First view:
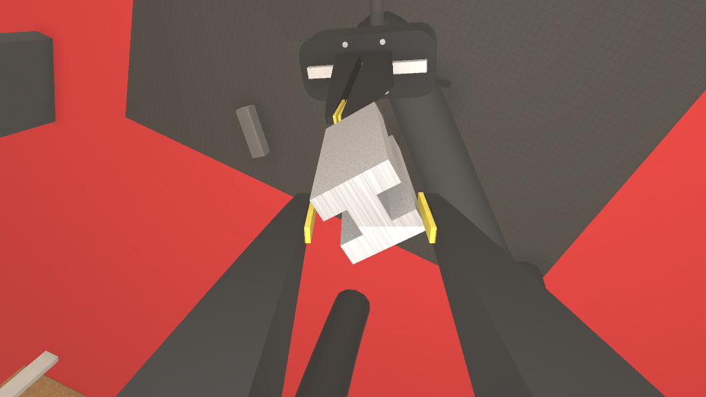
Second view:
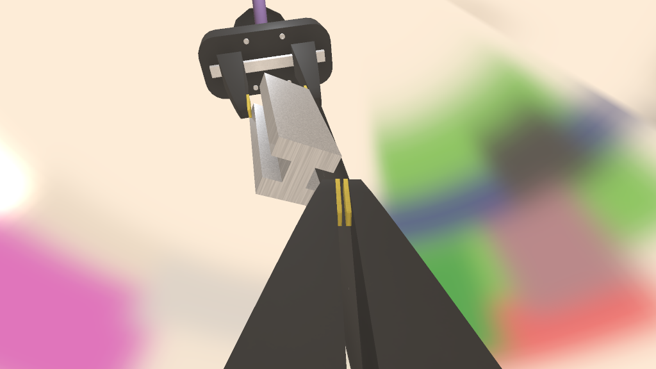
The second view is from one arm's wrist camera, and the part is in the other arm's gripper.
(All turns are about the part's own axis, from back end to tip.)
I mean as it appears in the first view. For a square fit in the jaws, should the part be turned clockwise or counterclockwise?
Clockwise
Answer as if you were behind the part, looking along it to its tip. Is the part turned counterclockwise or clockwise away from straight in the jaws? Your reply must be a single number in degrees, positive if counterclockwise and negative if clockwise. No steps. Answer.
29.5
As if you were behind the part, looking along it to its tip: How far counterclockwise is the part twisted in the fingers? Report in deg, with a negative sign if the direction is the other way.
29.5
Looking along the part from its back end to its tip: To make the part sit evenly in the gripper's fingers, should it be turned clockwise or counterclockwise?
Clockwise
